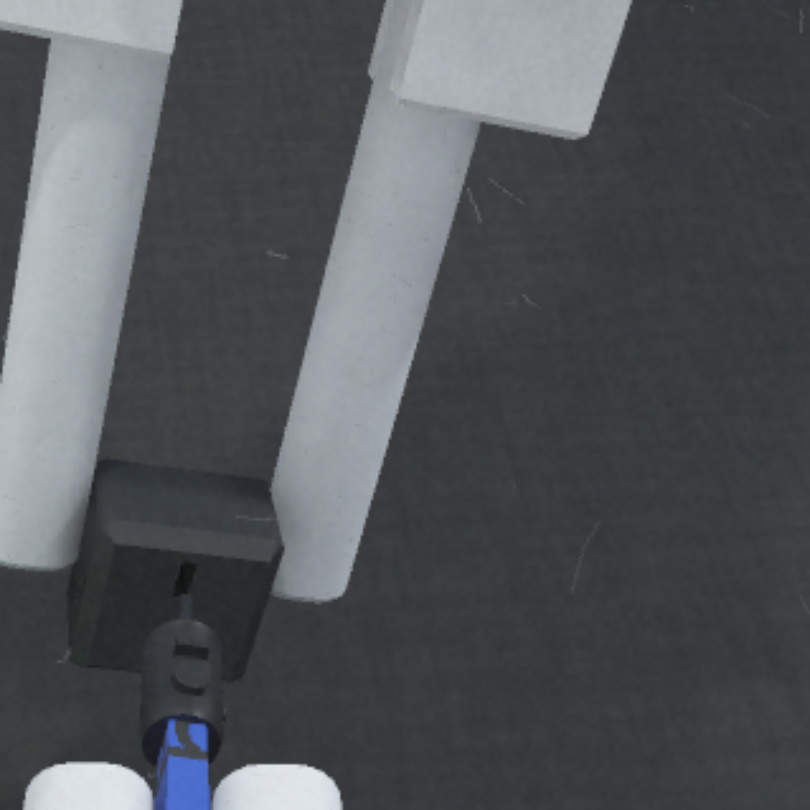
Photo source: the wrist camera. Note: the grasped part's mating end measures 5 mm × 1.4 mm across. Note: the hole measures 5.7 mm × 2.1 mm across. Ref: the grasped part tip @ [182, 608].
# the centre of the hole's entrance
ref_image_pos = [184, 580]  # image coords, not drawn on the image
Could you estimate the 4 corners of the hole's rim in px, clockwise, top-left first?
[181, 562], [197, 564], [187, 598], [172, 596]
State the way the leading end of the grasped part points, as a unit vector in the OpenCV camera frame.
[0.00, -0.66, 0.75]
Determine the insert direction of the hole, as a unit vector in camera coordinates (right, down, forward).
[-0.10, -0.65, 0.76]
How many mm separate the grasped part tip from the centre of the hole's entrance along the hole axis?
7.8 mm
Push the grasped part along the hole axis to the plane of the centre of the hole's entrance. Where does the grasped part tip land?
[176, 570]
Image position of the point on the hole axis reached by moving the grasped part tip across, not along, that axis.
[190, 619]
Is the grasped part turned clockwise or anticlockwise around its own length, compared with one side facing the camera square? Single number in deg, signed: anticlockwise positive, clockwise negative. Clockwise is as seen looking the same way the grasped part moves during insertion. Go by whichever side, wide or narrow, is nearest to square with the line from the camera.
-11
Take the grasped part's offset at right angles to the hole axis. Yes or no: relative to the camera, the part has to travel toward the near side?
No
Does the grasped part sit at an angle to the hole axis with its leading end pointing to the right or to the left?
right
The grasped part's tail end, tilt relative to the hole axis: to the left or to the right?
left
